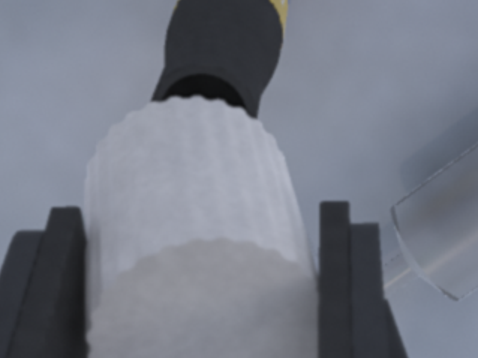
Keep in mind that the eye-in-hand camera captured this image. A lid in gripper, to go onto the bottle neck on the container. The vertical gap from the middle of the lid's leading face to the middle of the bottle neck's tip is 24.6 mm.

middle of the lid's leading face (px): (188, 187)
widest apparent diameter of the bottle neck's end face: 109 px
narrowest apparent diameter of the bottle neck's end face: 100 px
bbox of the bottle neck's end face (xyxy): [149, 64, 256, 165]
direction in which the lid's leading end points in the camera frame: [-0.19, -0.56, 0.81]
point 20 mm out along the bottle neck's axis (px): (183, 186)
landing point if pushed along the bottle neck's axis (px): (212, 100)
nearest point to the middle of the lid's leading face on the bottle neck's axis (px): (177, 206)

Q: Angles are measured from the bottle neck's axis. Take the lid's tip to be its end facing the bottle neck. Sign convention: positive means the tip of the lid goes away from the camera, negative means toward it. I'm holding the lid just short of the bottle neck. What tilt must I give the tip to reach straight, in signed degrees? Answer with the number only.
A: 4

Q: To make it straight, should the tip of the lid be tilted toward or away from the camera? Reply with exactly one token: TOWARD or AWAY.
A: AWAY

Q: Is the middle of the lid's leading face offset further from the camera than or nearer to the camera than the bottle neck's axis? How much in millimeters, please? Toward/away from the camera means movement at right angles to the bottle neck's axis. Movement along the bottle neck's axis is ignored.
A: nearer, 2.1 mm

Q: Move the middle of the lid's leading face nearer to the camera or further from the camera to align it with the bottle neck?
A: further

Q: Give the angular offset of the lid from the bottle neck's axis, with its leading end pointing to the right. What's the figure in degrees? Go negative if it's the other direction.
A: -12
